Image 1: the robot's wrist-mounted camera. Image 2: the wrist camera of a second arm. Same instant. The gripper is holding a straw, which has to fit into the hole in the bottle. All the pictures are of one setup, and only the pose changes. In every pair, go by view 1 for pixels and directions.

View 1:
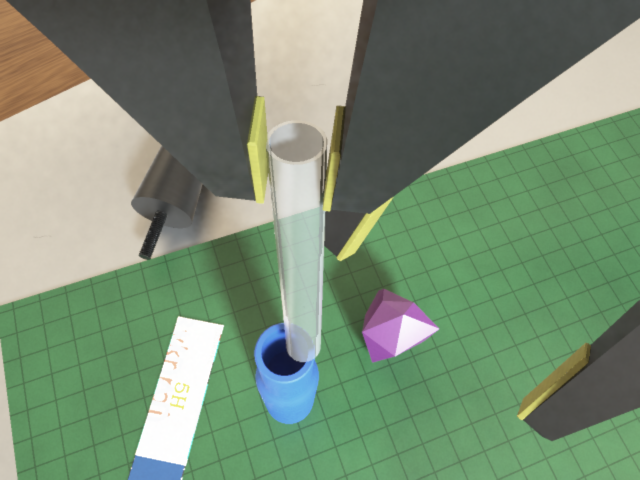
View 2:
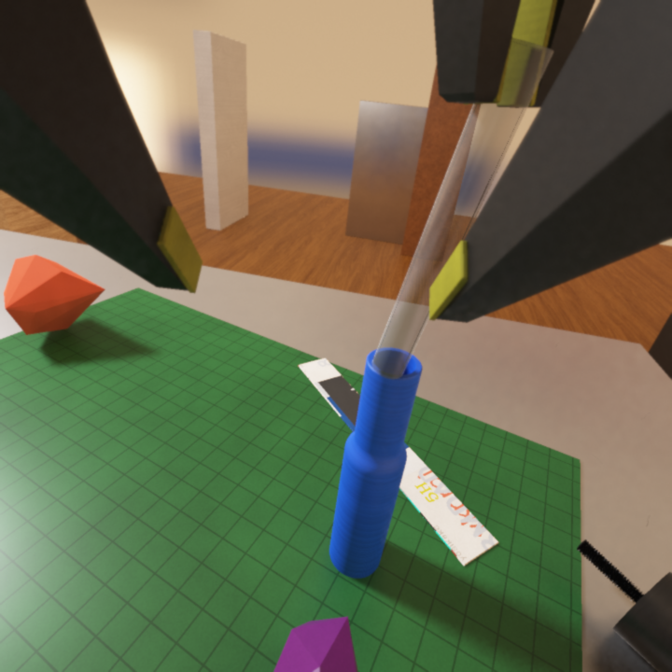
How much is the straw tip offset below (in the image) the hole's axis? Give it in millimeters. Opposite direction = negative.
-1.6
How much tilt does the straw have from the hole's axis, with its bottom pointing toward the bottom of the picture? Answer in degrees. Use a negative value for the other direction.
10
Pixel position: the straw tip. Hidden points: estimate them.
[303, 345]
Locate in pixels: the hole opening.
[284, 352]
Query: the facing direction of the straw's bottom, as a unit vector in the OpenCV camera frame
[-0.01, 0.57, 0.82]

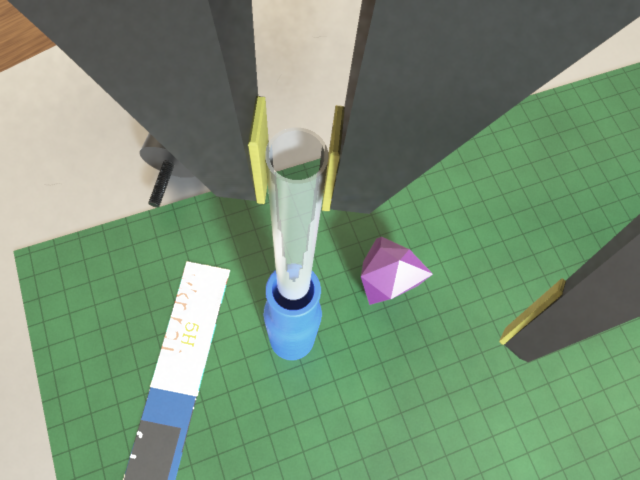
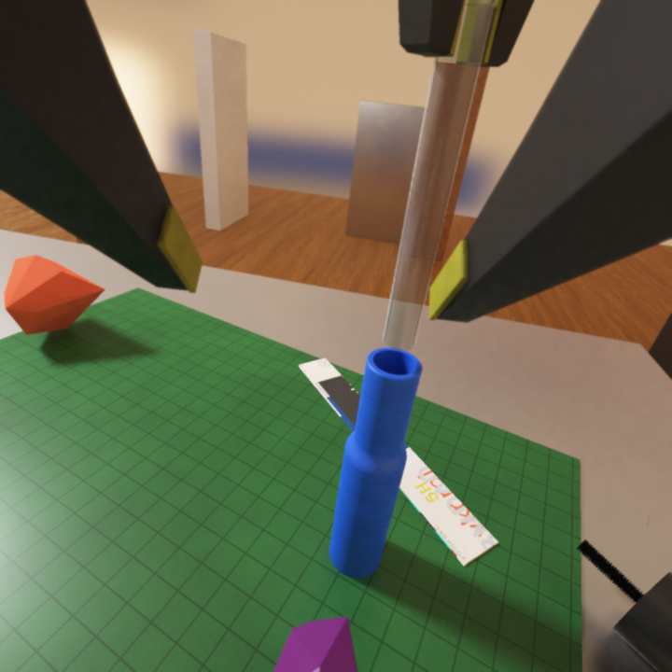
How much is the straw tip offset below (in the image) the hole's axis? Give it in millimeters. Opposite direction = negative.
0.0
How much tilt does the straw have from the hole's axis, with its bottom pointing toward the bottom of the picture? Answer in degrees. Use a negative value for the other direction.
0
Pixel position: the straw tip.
[293, 283]
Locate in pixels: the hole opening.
[293, 289]
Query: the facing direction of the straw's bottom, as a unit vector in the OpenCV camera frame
[-0.05, 0.33, 0.94]

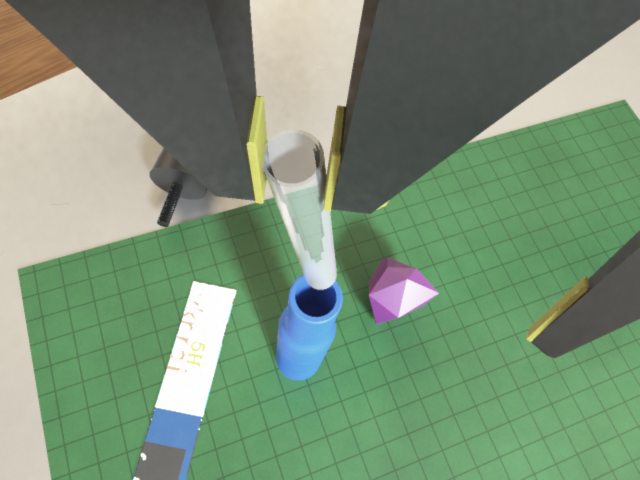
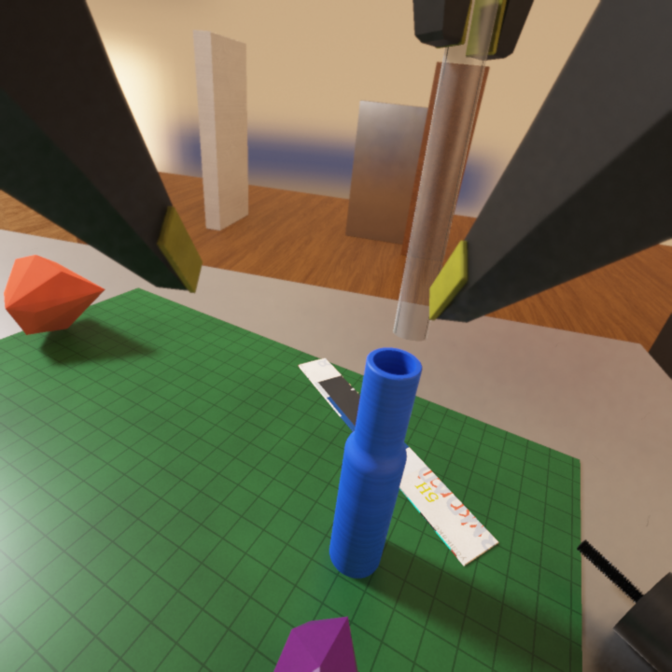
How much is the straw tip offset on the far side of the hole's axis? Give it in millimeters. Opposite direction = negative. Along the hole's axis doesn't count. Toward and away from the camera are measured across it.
3.5
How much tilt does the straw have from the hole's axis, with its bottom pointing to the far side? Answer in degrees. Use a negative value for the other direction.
9
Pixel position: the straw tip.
[320, 273]
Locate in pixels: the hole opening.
[315, 296]
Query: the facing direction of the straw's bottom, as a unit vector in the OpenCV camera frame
[0.06, 0.28, 0.96]

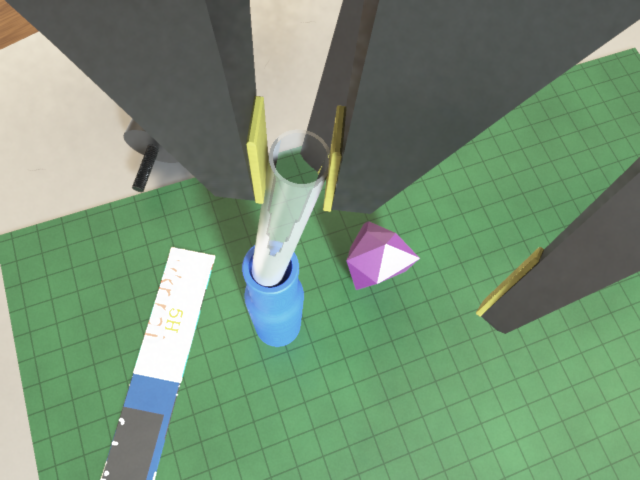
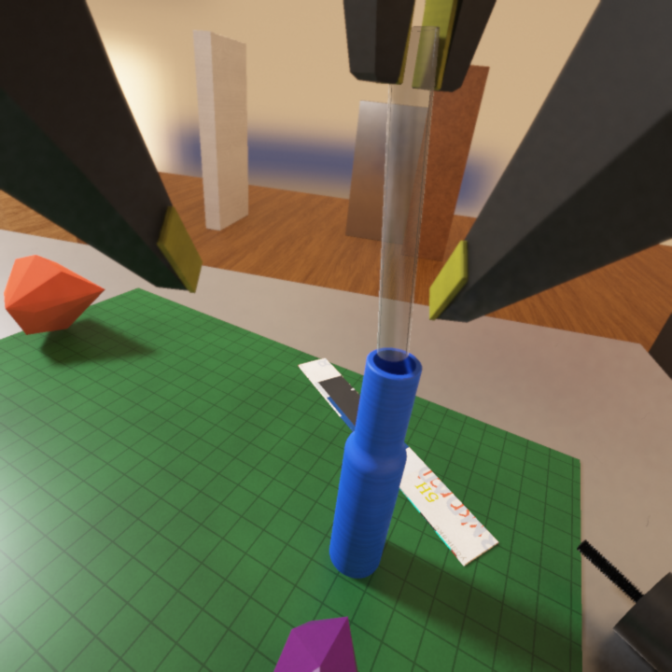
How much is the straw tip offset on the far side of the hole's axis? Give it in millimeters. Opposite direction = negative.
-1.7
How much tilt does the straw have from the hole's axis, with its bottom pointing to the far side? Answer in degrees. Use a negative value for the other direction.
4
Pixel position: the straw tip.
[267, 270]
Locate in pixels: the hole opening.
[270, 266]
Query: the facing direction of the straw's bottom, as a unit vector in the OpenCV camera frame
[-0.16, 0.27, 0.95]

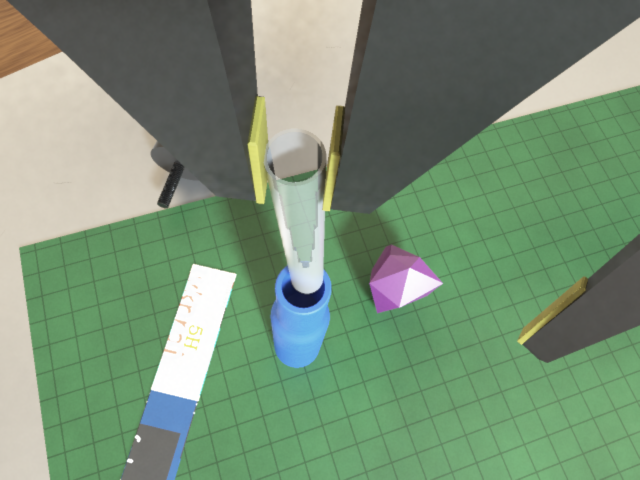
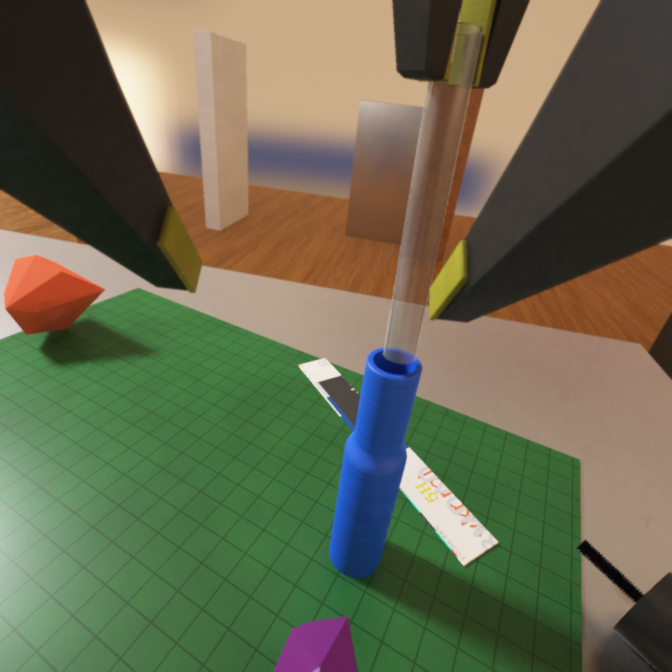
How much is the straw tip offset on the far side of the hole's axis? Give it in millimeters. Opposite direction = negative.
1.9
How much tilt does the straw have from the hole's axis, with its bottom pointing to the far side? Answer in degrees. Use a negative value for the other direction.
4
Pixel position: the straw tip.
[307, 277]
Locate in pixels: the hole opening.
[303, 286]
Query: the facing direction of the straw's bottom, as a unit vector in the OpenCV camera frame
[0.00, 0.30, 0.95]
